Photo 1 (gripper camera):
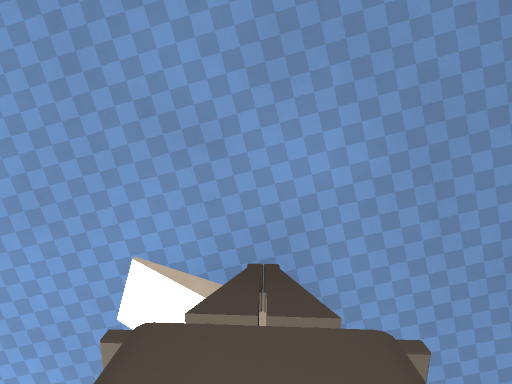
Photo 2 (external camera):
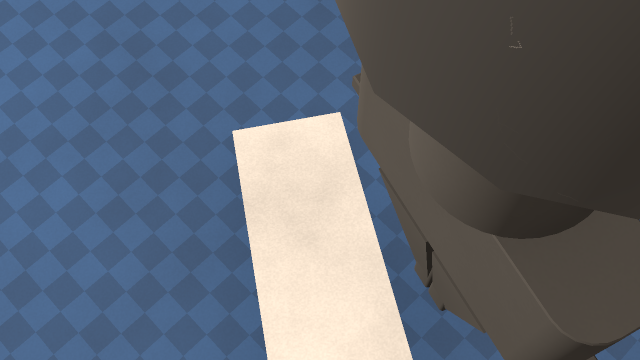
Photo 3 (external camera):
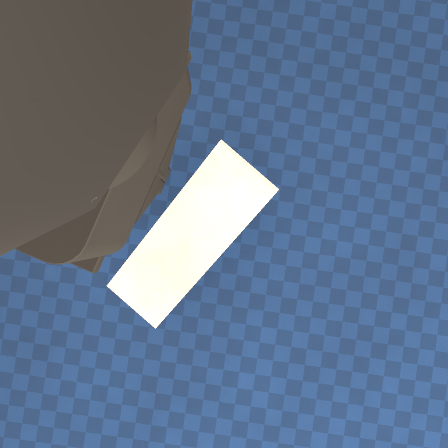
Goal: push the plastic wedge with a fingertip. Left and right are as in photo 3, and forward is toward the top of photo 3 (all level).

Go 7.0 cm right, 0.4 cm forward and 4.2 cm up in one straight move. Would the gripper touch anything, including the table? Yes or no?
Yes
